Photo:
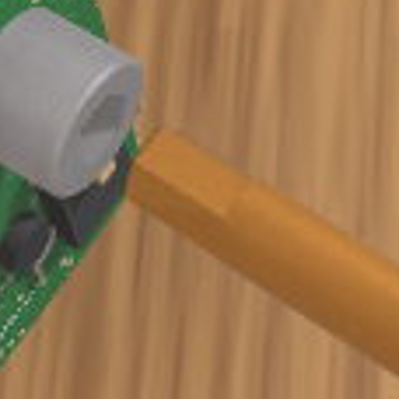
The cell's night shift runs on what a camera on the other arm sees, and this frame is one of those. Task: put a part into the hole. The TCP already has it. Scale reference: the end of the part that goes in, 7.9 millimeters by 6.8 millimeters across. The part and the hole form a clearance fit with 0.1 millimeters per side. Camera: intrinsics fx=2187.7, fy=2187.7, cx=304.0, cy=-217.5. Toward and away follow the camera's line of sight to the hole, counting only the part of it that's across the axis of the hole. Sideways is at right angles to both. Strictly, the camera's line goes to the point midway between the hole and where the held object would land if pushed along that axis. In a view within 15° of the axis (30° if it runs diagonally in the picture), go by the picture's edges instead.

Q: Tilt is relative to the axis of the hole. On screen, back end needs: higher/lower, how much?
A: Higher, 2°

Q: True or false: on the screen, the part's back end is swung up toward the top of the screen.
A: False

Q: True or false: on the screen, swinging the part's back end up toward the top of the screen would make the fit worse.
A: False

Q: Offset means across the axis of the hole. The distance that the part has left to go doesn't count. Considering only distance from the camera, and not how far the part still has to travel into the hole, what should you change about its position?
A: Move it farther from the camera

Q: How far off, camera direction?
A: 3 mm too close to the camera.

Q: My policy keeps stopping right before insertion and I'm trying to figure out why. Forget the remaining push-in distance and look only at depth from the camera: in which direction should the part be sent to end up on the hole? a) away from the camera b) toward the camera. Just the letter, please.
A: a
